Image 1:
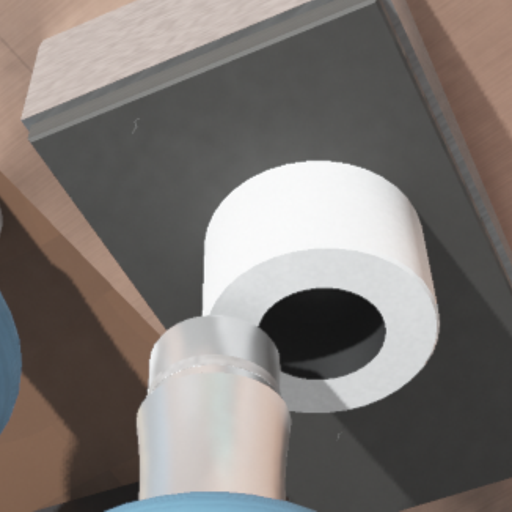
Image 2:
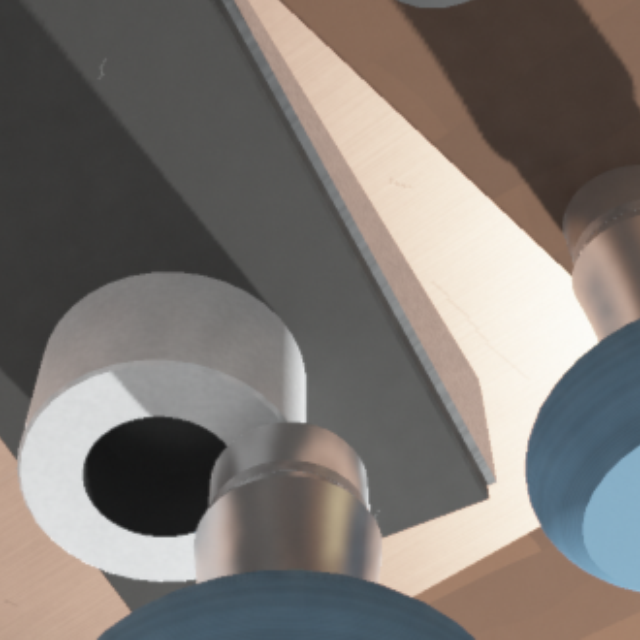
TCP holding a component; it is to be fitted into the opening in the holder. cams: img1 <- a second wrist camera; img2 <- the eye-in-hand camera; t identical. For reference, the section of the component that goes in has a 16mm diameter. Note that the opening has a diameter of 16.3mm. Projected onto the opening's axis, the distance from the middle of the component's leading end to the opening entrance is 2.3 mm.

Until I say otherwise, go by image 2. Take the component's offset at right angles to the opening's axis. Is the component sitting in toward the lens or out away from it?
in
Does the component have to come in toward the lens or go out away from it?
out
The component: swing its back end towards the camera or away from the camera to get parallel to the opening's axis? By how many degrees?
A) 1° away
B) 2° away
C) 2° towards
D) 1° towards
B
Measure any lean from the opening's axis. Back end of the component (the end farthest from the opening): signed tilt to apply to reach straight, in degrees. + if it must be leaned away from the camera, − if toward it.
2°
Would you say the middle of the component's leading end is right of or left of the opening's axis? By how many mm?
Right, 13.1 mm
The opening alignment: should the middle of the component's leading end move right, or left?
Left
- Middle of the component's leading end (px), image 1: (215, 357)
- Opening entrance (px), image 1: (321, 335)
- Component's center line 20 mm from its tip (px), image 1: (212, 496)
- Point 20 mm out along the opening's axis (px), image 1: (332, 465)
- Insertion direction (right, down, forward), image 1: [-0.03, -0.59, 0.81]
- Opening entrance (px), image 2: (161, 478)
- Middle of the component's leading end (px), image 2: (289, 481)
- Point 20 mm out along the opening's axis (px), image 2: (142, 624)
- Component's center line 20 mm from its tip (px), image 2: (287, 626)
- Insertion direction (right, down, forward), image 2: [-0.03, -0.49, 0.87]
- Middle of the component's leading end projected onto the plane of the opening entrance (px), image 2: (289, 466)
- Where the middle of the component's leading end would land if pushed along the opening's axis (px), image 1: (215, 344)
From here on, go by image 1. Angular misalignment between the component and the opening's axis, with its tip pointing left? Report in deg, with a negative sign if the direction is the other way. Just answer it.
0
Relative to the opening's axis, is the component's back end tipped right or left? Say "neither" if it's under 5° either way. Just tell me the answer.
neither
